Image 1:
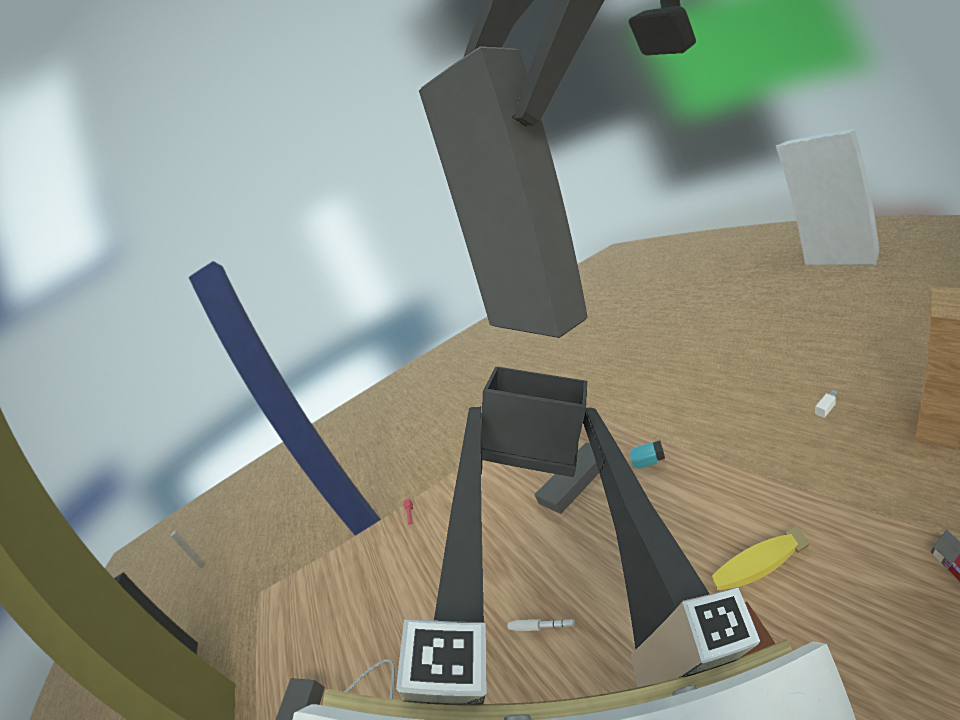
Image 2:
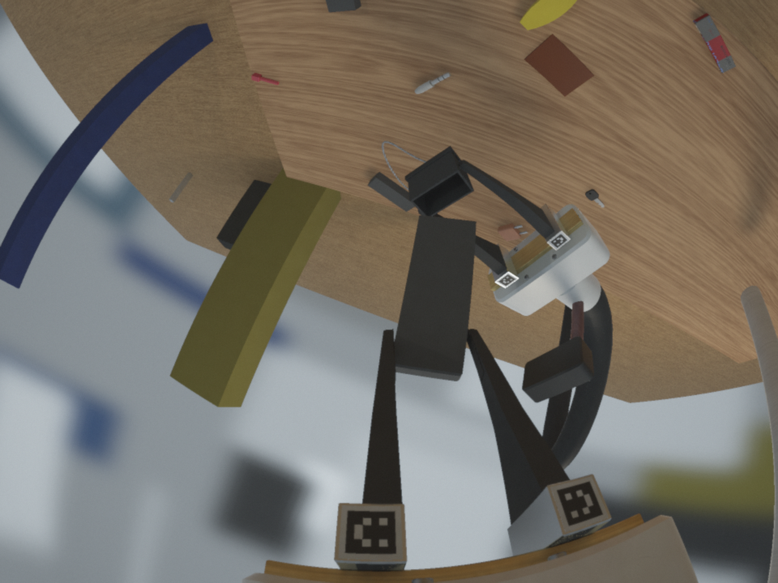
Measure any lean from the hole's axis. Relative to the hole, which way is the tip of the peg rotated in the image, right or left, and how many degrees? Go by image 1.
Right, 18 degrees
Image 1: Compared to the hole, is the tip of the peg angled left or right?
Right.
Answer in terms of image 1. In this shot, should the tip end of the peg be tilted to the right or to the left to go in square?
It should be tilted to the left.
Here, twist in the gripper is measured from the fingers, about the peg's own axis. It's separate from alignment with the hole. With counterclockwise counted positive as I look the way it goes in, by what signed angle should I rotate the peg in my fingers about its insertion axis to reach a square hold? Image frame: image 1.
-8°
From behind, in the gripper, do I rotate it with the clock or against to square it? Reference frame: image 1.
with
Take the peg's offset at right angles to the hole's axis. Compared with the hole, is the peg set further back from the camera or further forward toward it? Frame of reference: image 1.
Further forward
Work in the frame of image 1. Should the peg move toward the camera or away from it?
away
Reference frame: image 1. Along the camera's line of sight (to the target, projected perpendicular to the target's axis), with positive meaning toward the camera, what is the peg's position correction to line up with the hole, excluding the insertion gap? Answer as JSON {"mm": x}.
{"mm": -3.4}
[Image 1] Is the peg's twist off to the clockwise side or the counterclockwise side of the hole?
clockwise
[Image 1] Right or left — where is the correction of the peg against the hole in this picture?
Right
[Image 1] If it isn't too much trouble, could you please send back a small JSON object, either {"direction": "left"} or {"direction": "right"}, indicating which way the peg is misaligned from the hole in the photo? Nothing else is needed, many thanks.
{"direction": "left"}
